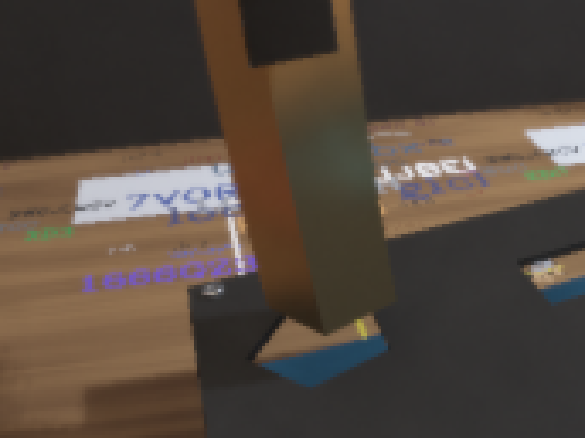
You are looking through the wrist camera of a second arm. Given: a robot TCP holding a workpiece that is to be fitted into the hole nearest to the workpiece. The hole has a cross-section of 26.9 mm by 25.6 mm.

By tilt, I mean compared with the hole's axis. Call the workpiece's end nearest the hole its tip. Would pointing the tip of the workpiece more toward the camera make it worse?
No

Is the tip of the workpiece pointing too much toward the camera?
No

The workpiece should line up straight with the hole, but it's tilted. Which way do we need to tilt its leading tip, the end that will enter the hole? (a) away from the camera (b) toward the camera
b

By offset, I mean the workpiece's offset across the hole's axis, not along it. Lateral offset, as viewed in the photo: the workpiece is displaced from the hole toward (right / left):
Right
